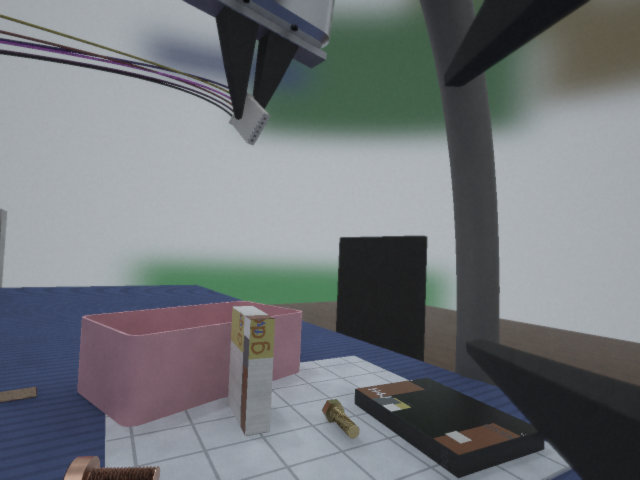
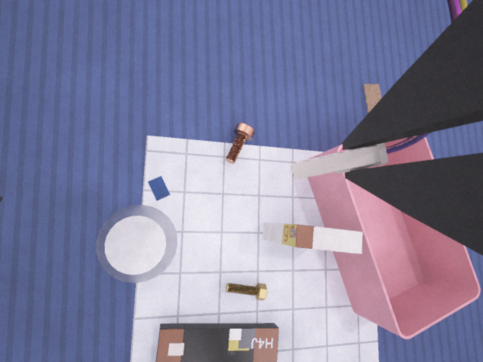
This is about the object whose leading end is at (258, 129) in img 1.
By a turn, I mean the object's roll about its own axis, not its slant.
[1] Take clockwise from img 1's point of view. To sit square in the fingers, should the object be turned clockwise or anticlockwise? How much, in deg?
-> anticlockwise, 7 degrees

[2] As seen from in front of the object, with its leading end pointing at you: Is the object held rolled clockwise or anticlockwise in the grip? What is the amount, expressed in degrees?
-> clockwise, 7 degrees
